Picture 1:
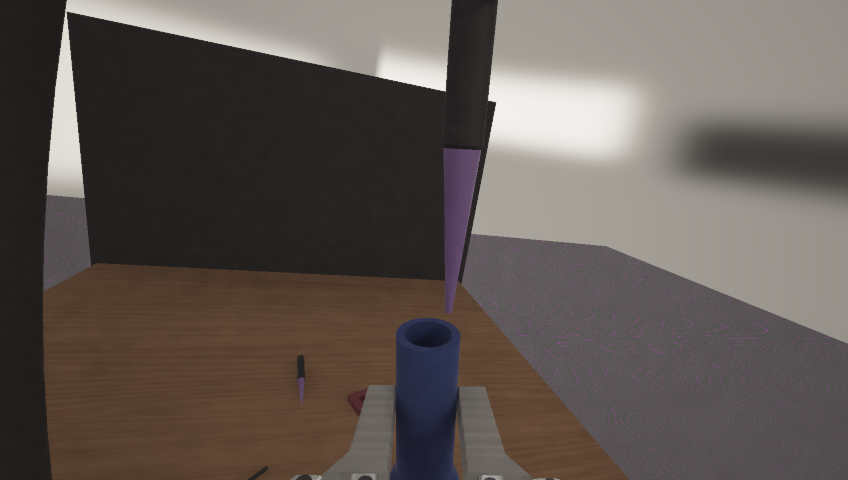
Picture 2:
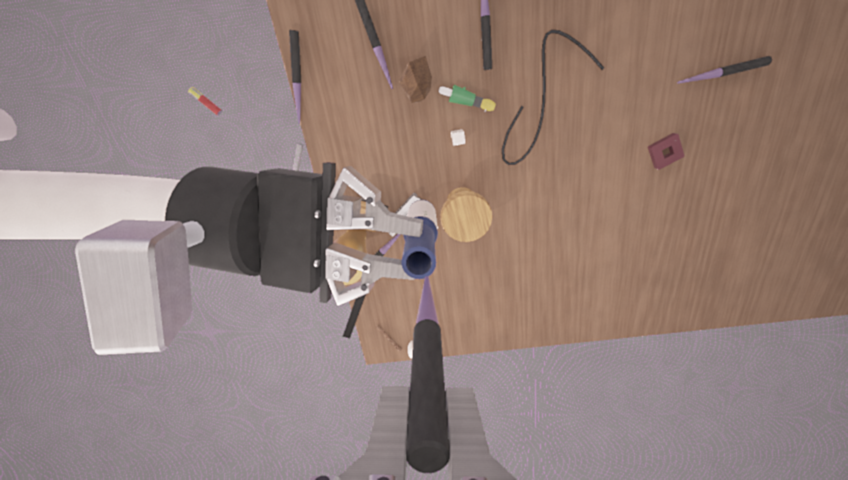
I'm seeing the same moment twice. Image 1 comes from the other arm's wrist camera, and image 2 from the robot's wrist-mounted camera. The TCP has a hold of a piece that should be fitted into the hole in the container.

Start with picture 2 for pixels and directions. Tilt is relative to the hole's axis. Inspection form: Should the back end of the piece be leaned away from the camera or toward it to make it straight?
The back end should be leaned 2.1° toward the camera.

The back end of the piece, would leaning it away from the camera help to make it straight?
No

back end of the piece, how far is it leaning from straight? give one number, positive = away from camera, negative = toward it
+2.1°

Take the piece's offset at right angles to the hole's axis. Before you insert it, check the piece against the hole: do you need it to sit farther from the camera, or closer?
Closer

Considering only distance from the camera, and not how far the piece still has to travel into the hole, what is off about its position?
It is too far from the camera

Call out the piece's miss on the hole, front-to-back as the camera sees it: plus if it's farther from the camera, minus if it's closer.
+7.3 mm

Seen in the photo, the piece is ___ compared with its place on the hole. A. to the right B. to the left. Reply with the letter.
A

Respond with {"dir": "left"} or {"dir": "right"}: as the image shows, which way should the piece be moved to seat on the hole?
{"dir": "left"}
